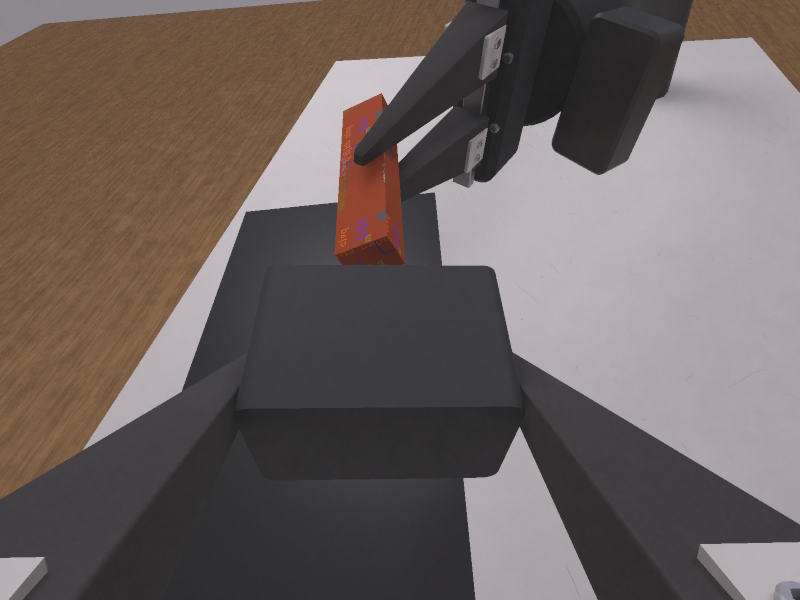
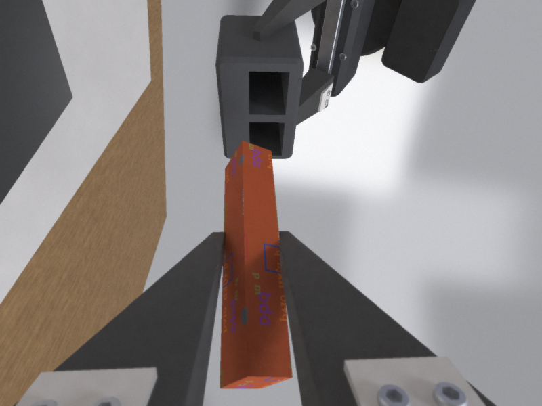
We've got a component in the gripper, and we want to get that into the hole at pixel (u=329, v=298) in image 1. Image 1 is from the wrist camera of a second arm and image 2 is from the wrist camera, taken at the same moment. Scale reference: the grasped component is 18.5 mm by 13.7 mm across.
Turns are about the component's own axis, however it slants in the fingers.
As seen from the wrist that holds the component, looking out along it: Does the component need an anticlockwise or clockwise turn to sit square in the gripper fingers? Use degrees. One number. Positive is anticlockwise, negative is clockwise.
26
